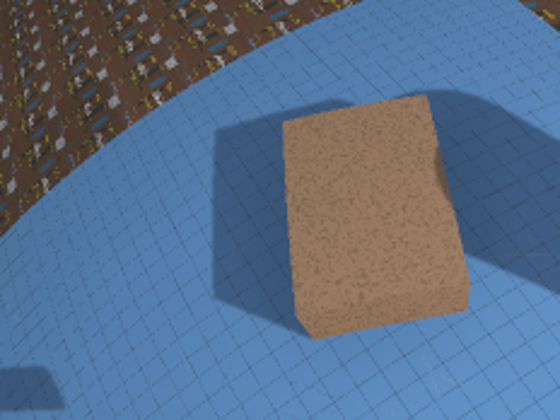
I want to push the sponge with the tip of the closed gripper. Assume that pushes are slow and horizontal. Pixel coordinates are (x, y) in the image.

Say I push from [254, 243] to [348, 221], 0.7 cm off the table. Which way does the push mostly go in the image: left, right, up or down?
right

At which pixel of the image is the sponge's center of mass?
[369, 207]

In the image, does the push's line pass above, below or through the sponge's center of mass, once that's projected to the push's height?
Through it

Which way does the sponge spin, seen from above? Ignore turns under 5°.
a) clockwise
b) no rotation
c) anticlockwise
b
